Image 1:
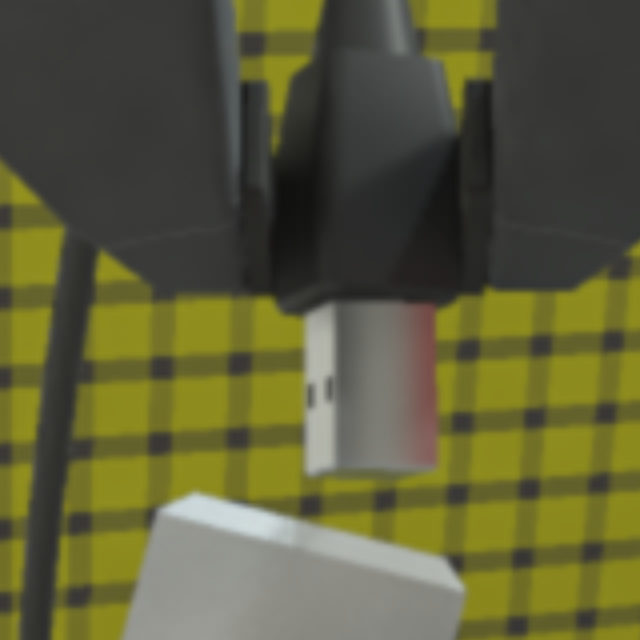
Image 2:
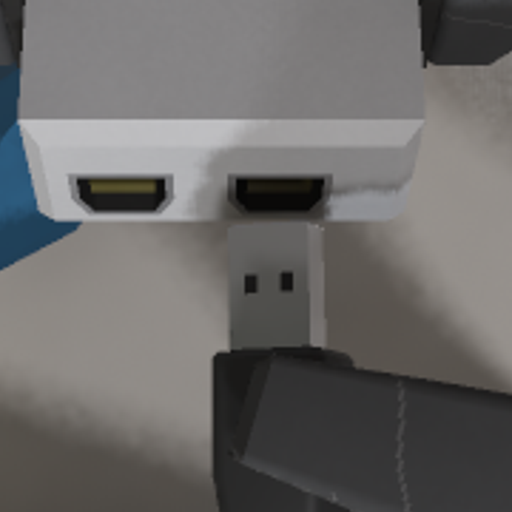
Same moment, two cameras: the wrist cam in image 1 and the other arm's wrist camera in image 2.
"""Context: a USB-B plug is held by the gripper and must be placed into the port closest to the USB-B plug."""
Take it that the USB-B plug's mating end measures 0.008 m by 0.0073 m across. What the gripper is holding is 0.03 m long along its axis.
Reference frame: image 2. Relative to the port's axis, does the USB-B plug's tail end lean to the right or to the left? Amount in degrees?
0°

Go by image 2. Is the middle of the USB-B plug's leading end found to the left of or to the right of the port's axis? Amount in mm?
0 mm

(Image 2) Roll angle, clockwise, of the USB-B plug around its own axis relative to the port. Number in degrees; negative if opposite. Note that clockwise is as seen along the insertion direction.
-22

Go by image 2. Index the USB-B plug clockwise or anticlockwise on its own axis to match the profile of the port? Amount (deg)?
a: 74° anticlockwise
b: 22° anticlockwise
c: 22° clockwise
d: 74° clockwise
c

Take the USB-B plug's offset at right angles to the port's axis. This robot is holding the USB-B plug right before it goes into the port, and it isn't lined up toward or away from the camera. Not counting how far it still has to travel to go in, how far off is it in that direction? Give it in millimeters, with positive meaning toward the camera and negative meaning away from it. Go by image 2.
+4 mm

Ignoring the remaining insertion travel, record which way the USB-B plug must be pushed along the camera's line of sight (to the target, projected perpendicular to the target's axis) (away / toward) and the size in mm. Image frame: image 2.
Away, 4 mm

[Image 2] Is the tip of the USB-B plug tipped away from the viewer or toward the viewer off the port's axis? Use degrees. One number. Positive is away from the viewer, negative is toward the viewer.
-15

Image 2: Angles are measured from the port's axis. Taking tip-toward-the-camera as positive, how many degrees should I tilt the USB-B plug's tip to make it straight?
-15 degrees
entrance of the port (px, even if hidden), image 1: (292, 533)
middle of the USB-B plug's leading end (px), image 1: (368, 474)
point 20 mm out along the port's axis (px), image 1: (363, 265)
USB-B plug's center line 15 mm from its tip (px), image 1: (367, 266)
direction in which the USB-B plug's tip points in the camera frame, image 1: [0.00, 0.99, -0.13]
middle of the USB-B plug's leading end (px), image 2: (280, 227)
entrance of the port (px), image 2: (279, 194)
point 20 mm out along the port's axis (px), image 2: (282, 387)
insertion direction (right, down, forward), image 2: [0.00, -0.89, 0.45]
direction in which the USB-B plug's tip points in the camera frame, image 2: [-0.01, -0.98, 0.20]
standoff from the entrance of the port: 5 mm
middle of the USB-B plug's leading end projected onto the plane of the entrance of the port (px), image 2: (279, 176)
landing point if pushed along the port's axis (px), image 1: (348, 548)
